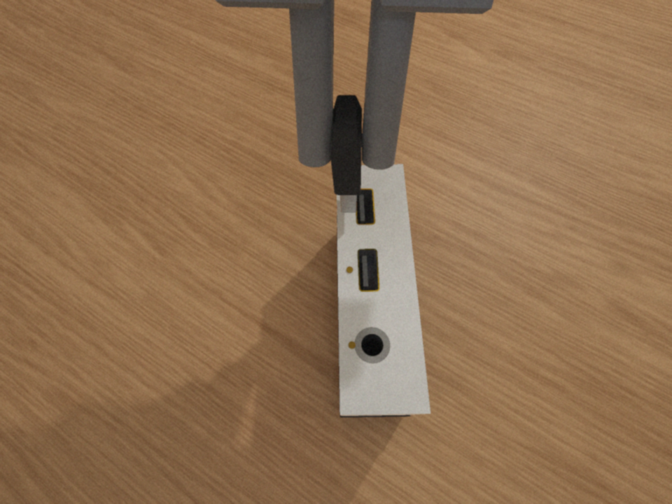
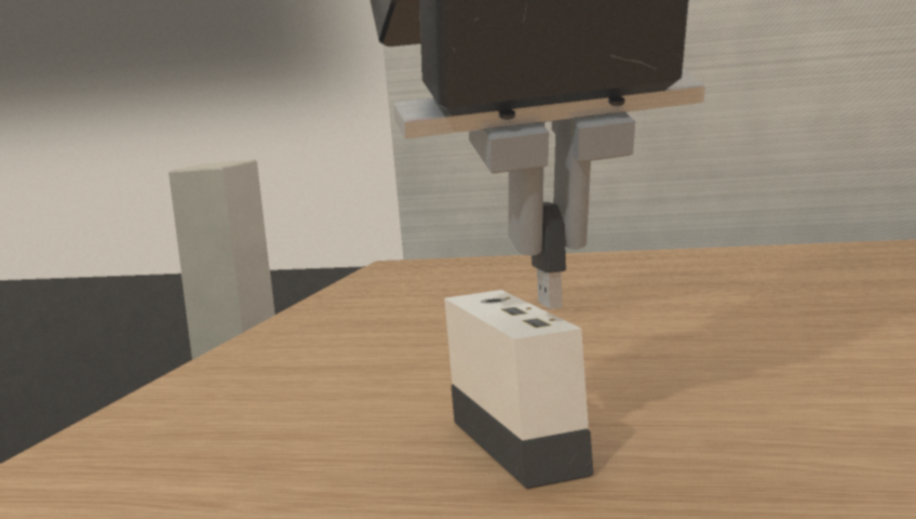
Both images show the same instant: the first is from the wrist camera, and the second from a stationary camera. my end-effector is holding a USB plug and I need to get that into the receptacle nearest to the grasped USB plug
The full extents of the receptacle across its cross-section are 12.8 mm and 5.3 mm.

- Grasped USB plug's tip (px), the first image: (349, 196)
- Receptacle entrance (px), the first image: (364, 206)
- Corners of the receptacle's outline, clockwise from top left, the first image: (355, 189), (372, 189), (374, 223), (357, 224)
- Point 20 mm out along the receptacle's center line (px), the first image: (368, 166)
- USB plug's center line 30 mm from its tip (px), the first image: (346, 122)
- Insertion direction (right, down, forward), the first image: [0.02, 0.42, 0.91]
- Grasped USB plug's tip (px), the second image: (550, 305)
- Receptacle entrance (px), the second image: (536, 323)
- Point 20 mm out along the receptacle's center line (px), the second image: (531, 262)
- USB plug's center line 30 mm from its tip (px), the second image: (546, 213)
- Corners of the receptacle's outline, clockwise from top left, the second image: (522, 320), (537, 318), (551, 325), (535, 327)
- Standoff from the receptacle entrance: 5.2 mm
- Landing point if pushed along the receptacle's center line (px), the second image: (551, 321)
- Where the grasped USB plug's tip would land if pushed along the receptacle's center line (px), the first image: (349, 205)
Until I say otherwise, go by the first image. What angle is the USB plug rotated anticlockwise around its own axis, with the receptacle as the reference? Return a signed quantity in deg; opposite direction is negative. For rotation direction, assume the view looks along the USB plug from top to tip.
-3
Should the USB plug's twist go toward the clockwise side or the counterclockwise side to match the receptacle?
counterclockwise
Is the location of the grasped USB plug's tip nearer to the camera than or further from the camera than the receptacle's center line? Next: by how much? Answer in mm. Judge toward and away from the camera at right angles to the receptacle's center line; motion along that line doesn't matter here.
0.0 mm
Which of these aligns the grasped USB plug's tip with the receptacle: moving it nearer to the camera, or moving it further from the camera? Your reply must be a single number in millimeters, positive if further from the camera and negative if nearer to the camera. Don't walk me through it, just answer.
0.0
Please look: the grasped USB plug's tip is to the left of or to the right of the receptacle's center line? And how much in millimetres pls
Left, 5.1 mm
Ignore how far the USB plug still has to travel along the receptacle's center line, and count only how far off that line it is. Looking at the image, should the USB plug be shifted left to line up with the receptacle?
No
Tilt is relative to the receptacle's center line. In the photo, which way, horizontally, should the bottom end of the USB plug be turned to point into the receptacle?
Left
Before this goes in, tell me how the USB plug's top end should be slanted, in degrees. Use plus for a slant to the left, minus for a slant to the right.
-2°
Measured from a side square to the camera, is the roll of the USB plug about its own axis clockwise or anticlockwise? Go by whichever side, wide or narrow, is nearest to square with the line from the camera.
Clockwise
